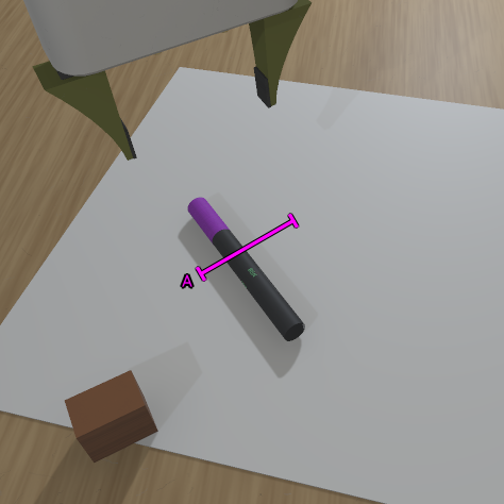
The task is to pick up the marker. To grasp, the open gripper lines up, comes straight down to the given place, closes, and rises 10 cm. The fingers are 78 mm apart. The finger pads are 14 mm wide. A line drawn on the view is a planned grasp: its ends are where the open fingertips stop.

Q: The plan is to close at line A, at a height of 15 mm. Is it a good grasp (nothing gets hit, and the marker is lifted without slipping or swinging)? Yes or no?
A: No
